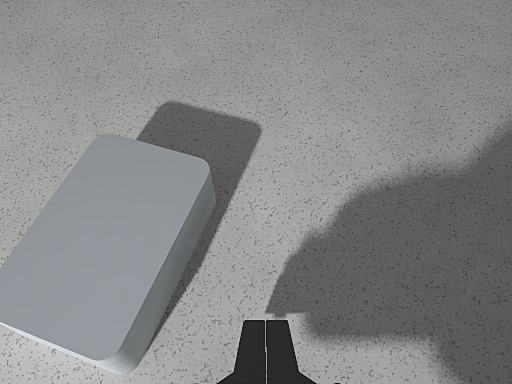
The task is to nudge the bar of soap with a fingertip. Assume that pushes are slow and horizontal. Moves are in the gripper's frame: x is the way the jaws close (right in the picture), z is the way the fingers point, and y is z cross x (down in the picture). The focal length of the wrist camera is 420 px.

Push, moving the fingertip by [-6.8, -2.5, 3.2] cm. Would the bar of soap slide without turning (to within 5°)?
Yes

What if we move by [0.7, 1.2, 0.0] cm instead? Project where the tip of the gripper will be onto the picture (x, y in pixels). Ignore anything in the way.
[285, 358]

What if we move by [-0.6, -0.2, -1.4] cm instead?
[248, 352]
